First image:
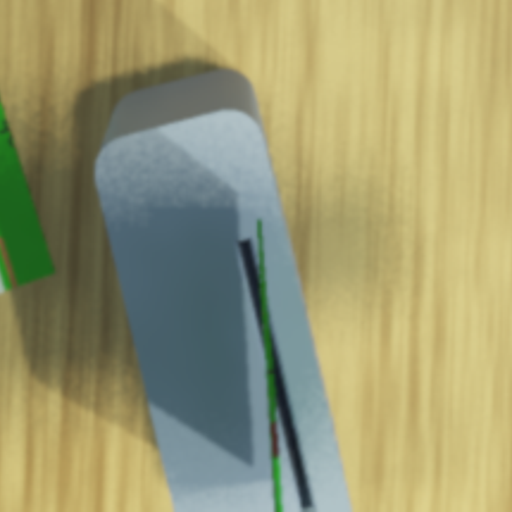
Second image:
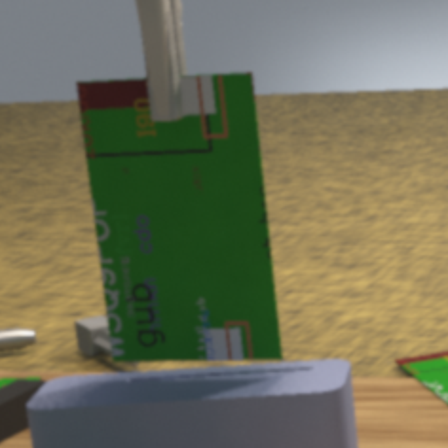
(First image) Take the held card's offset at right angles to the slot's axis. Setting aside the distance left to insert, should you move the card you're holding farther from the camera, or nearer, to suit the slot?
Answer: Farther

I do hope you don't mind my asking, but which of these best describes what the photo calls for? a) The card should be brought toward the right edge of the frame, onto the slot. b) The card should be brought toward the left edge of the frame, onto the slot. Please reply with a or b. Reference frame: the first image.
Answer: a

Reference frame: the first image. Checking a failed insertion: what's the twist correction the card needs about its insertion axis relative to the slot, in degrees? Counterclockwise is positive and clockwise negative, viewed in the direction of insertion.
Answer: 10°

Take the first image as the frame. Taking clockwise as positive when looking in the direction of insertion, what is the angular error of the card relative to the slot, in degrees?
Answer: 10°
